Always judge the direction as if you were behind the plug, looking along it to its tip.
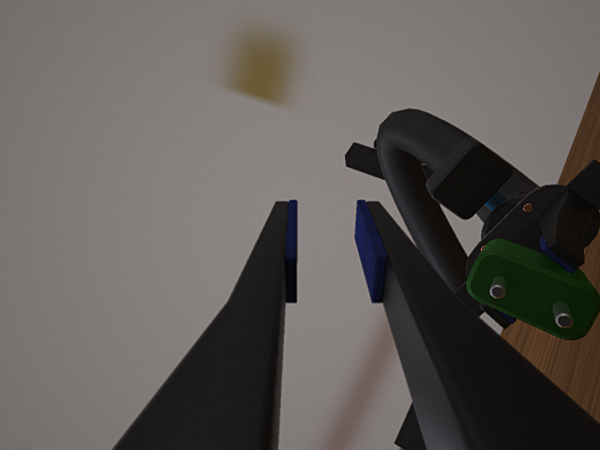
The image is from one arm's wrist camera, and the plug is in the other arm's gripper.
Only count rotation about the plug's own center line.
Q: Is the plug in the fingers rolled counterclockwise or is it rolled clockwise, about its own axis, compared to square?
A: Clockwise
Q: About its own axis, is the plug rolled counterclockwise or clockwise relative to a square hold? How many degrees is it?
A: Clockwise, 20 degrees
